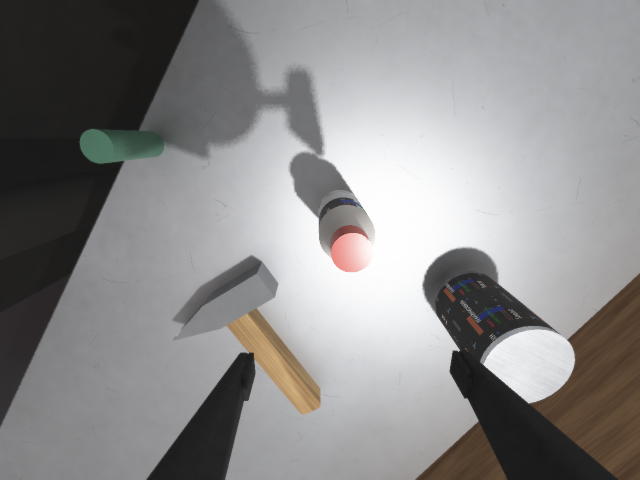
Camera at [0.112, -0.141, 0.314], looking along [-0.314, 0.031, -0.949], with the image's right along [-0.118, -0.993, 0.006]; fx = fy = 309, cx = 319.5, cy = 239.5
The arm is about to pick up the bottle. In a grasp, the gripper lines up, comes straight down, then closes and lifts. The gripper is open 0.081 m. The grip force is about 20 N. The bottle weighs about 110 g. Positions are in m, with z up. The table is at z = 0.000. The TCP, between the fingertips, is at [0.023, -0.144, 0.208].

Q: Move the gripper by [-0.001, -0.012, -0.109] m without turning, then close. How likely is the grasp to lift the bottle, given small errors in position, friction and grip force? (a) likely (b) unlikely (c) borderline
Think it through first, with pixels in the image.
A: Open fingertips: [299, 261] and [407, 260]
Their height above the table: 0.099 m
Way in: clear.
The fingers overlap it by 0.024 m from their tips.
They only catch its edge, so the first finger pushes it aside.
Answer: b
